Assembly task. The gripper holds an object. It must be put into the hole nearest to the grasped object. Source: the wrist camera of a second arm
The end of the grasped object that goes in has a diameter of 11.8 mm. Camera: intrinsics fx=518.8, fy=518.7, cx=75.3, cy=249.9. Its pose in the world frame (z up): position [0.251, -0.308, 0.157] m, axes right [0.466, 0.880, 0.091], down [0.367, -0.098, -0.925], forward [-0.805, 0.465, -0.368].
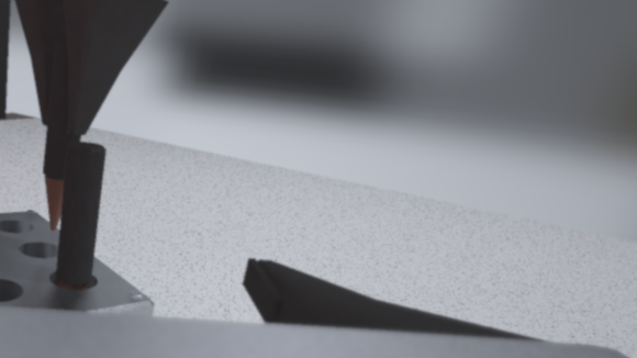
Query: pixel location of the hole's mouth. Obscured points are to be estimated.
[40, 249]
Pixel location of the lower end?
[53, 229]
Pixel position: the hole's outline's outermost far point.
[41, 242]
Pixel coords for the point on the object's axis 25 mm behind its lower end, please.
[59, 170]
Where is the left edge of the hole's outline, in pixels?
[18, 248]
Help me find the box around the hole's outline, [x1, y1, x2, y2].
[18, 242, 62, 258]
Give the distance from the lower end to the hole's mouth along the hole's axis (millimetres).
9.2
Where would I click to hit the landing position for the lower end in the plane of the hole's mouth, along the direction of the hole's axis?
[51, 250]
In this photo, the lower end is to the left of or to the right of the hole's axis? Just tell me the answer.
Right
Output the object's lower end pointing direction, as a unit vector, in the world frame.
[-0.05, -0.01, -1.00]
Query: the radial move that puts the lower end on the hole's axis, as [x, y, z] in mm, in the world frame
[-1.9, -4.2, 0.0]
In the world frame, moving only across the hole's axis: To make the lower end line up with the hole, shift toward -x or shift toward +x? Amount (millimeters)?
1.9 mm -x
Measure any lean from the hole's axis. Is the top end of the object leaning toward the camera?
Yes
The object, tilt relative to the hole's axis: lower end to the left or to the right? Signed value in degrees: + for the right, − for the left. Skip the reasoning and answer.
-2
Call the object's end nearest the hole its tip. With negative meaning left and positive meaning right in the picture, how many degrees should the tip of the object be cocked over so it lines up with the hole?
2°
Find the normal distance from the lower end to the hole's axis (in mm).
4.6
